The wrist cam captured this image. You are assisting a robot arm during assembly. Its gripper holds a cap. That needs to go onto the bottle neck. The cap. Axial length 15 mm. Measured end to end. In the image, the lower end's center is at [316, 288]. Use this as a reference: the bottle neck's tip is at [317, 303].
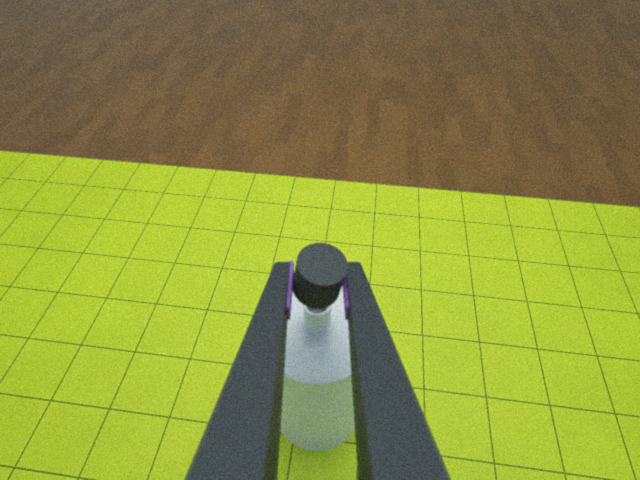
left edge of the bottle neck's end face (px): [303, 303]
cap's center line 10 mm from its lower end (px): [320, 271]
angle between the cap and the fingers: 71 degrees
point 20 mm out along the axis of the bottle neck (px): [317, 271]
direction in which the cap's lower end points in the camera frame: [-0.14, 0.63, 0.77]
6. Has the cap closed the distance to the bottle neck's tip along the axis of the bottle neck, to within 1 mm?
no
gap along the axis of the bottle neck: 20.0 mm
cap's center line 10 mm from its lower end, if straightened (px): [315, 269]
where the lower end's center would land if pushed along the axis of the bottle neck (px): [316, 319]
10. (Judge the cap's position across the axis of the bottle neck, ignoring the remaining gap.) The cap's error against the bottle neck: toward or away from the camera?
Toward
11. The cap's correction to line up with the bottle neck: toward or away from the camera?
Away
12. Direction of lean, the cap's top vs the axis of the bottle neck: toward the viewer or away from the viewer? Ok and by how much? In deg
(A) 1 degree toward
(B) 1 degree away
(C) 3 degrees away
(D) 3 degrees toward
D
